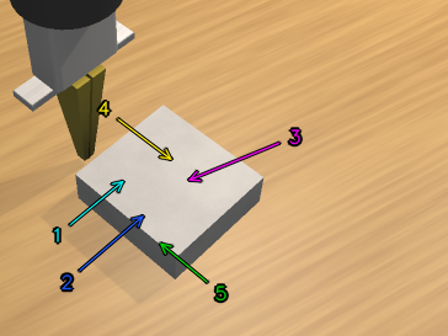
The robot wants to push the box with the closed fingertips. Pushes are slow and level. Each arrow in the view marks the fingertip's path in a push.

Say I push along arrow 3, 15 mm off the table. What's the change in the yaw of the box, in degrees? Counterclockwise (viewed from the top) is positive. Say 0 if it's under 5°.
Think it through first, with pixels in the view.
The push goes from (279, 143) to (189, 179).
In the view, it goes mostly left.
The center of mass is at (168, 187).
The push's line passes through the center of mass.
Pushing left, through the center of mass, slides it with almost no turn.
Answer: 0
